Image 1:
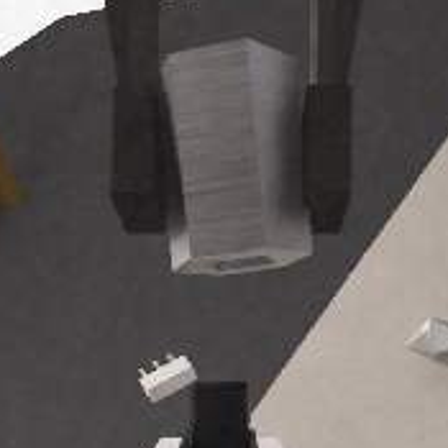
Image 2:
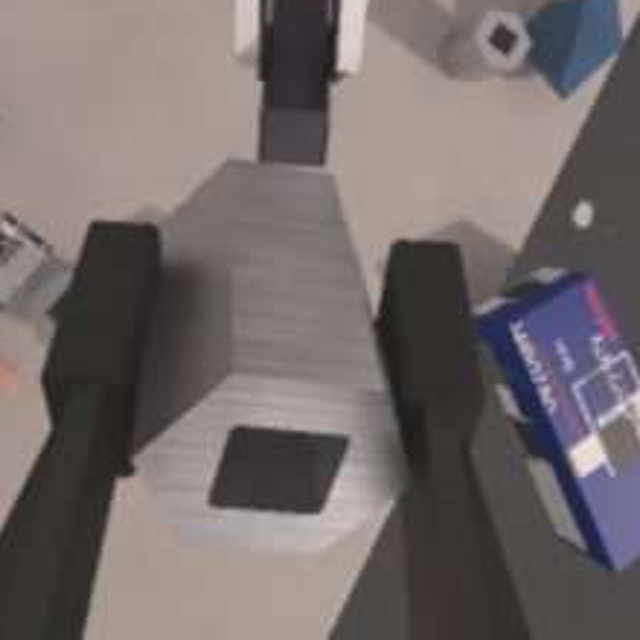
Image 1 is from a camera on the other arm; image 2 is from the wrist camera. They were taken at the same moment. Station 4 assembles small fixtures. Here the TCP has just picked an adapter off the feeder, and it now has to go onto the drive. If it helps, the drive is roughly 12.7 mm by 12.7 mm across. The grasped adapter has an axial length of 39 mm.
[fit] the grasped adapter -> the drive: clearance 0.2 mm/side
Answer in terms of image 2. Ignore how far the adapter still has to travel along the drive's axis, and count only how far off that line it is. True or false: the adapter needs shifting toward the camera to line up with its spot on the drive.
False
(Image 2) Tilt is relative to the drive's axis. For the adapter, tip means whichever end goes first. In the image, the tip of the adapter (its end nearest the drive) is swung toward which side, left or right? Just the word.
left
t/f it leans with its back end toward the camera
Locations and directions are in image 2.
true
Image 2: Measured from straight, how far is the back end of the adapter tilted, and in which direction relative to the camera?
7°, toward the camera
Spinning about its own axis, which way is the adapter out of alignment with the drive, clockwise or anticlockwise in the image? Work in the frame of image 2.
It's out clockwise.
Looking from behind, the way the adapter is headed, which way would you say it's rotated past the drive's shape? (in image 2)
Clockwise.
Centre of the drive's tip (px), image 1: [221, 383]
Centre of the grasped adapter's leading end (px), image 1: [241, 263]
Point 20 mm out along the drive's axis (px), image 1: [222, 292]
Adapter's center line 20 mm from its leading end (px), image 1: [232, 168]
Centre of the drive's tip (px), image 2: [293, 142]
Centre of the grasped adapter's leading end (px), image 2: [260, 238]
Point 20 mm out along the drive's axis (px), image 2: [289, 219]
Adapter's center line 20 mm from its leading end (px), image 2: [268, 337]
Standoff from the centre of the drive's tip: 25.9 mm
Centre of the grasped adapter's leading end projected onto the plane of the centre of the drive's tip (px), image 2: [270, 135]
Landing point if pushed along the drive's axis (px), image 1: [240, 383]
